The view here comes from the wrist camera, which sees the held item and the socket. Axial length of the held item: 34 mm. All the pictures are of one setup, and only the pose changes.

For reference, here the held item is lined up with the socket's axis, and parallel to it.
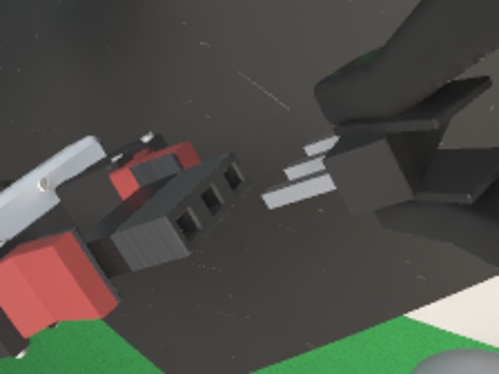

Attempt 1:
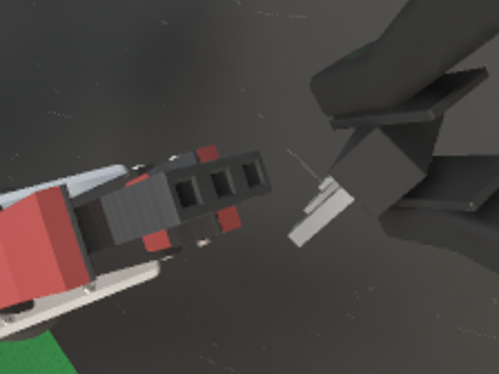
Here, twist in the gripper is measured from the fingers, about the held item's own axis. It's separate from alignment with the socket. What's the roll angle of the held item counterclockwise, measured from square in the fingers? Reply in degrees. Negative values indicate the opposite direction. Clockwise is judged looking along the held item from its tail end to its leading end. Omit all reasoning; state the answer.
-1

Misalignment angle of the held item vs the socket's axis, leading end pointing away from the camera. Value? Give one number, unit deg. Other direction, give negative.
1

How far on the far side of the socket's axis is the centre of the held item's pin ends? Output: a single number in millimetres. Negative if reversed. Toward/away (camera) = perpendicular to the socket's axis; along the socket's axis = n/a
14

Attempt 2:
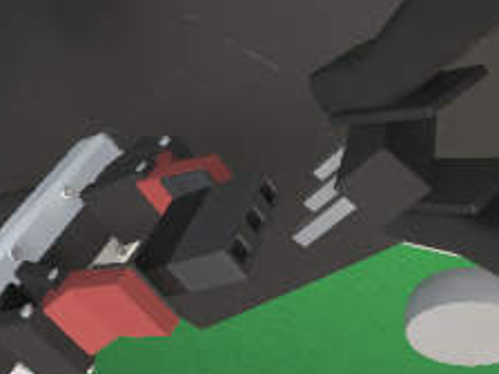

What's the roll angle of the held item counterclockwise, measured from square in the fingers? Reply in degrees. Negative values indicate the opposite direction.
12

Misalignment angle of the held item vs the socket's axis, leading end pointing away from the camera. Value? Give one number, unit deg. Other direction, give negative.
6

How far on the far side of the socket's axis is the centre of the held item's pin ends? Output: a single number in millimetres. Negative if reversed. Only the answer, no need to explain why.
-16
